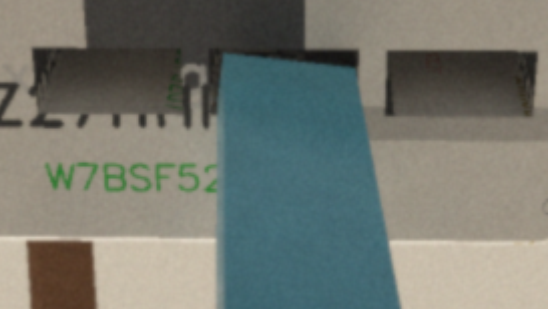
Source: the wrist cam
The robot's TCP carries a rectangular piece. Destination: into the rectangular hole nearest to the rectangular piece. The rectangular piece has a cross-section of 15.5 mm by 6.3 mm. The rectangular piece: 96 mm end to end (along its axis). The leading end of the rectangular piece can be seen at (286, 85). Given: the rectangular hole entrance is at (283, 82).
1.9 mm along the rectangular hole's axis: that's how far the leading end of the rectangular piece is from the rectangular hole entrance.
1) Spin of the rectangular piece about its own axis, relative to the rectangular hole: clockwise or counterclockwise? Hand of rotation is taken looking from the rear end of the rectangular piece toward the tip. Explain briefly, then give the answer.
Across its tip, its midline runs from (220, 78) to (351, 93)
Matched to the rectangular hole, that would run from (220, 86) to (351, 84)
So it's rolled about 8° clockwise
Answer: clockwise
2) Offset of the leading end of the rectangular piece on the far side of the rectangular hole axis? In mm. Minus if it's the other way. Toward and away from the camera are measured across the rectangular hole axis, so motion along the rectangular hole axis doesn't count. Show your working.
Tip at (286, 85), rectangular hole at (283, 82)
Gap along the axis ≈ 1.9 mm
Pushed straight in, it lands at (286, 79)
Its miss has a component of 3.4 px toward the camera
Scale that way ≈ 7.91 px/mm
Offset = 3.4 / 7.91 = 0.4 mm
Answer: -0.4
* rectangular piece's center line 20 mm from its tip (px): (292, 158)
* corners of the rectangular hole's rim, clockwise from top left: (208, 48), (359, 49), (357, 116), (210, 115)
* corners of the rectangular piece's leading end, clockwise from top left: (223, 53), (355, 68), (346, 117), (217, 103)
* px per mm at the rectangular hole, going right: 8.4
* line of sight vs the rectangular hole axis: 22°
